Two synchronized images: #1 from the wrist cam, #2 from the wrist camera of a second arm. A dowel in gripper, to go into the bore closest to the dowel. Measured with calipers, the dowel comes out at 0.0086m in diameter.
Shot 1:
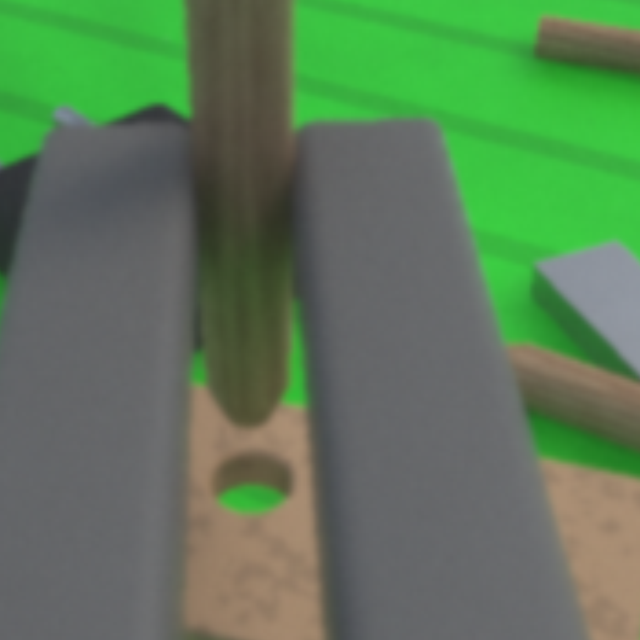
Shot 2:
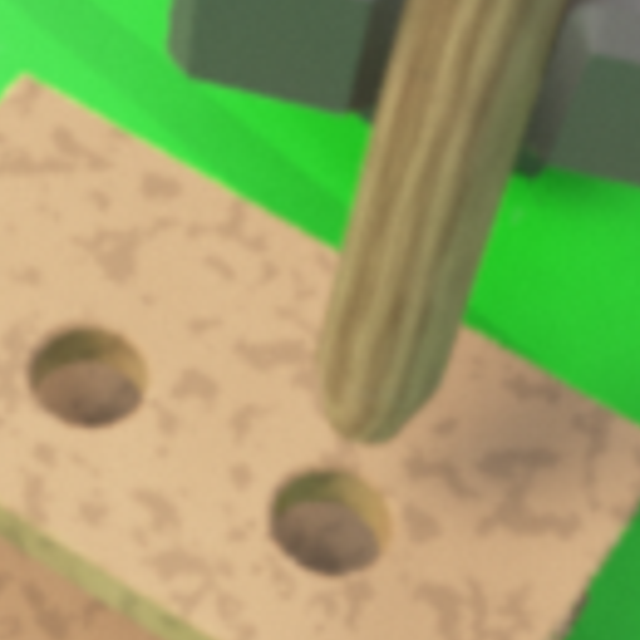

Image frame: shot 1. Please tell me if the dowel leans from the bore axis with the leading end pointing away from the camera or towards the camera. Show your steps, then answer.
Leading end at (248, 407)
30 mm back along its center line: (243, 198)
If it were straight, that would be at (243, 154)
The difference has a component of 37.9 px towards the camera
At about 6.19 px/mm, that's 37.9 / 6.19 = 6.1 mm
Its tail end leans asin(6.1 / 30) = 12° that way, so its leading end points away from the camera
Final answer: away

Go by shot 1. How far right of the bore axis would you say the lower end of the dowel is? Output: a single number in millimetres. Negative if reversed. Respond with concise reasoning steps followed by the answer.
Leading end at (248, 407), bore at (251, 479)
Gap along the axis ≈ 11.5 mm
Pushed straight in, it lands at (250, 490)
Its miss has a component of 0.9 px left
Scale that way ≈ 9.49 px/mm
Offset = 0.9 / 9.49 = 0.1 mm
Final answer: -0.1

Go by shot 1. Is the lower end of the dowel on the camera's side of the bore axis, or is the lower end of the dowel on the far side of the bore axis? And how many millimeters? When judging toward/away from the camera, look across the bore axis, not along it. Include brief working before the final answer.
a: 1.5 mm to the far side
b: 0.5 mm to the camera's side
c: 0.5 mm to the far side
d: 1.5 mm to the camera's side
Shot 1: leading end at (248, 407), bore at (251, 479)
Shot 2: leading end at (364, 416), bore at (332, 518)
Let g be the gap along the axis, d the offset away from shot 1's camera, and s the offset to the right in shot 1
s ≈ -0.1 mm
In shot 1 it looks 7.1 mm out along the axis: 0.71 g + 0.7 d = 7.1
In shot 2 it looks 7.2 mm out along the axis: 0.51 g - 0.86 d - 0.04 s = 7.2
Solving: g = 11.5 mm, d = -1.5 mm
Final answer: d
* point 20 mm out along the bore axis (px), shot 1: (247, 330)
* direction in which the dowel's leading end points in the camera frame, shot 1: [0.02, 0.71, 0.70]
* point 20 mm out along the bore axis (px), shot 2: (379, 365)
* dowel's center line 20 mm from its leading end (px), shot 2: (431, 186)
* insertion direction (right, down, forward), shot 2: [-0.05, 0.39, 0.92]
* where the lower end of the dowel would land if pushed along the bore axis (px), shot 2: (338, 500)

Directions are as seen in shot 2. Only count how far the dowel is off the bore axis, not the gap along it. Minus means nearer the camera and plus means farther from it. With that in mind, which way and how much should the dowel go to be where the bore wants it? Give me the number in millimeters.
-1.6 mm

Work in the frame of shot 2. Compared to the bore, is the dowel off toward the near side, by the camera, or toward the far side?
Toward the far side, 1.6 mm.

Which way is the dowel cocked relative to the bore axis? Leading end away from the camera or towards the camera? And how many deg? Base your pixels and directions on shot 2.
12 deg towards
